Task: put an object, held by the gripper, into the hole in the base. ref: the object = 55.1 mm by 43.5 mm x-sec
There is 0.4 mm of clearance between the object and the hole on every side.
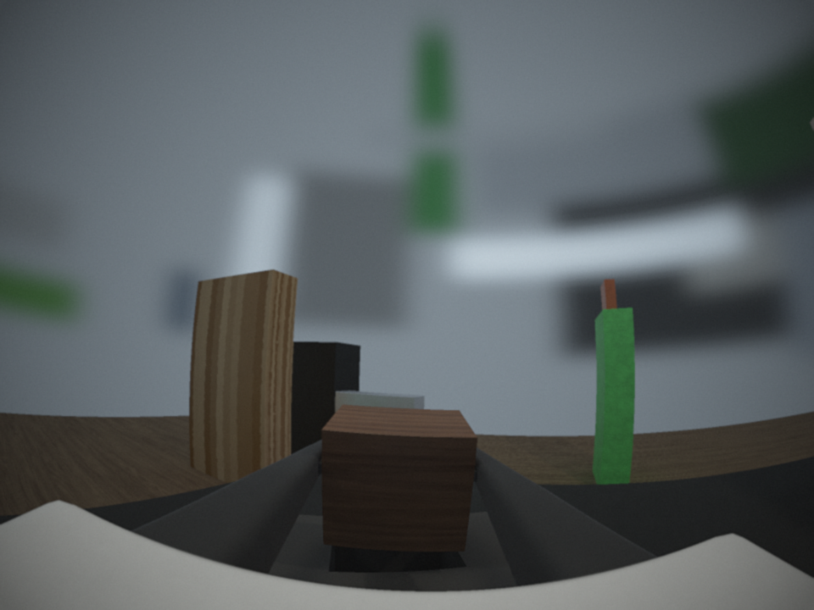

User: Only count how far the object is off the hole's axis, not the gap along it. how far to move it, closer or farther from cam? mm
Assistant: farther, 2 mm

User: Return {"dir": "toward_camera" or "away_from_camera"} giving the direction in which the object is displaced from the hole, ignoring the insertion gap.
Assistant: {"dir": "toward_camera"}

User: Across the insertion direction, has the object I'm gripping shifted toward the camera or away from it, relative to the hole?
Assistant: It has shifted toward the camera.

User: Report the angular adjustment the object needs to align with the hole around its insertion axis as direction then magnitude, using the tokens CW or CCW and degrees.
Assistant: CCW 7

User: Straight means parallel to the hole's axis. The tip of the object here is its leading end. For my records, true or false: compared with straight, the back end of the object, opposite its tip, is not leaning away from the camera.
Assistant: True

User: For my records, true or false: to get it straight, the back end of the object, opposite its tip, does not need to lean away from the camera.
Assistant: False

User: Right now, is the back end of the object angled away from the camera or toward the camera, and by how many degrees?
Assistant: Toward the camera, 7 degrees
